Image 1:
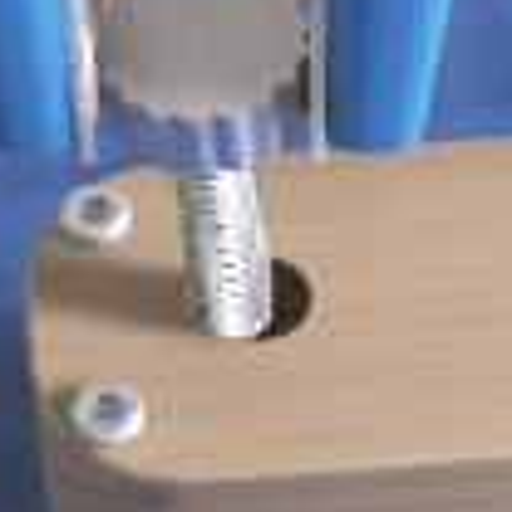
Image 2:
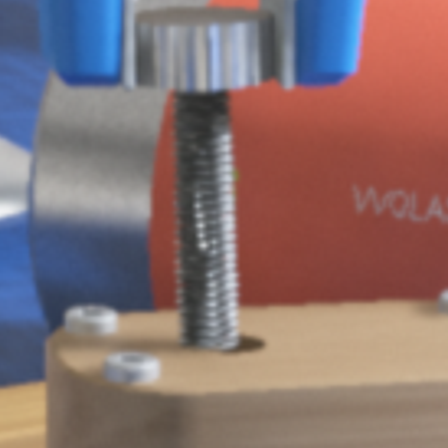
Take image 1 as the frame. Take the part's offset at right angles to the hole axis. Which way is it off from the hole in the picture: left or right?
Left

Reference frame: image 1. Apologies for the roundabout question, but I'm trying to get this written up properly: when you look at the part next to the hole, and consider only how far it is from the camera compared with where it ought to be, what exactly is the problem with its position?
It's too close to the camera

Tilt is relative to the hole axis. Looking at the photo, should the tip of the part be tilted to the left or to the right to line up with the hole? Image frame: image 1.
To the left.

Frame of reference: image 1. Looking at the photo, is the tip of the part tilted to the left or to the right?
To the right.

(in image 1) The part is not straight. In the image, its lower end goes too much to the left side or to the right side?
right
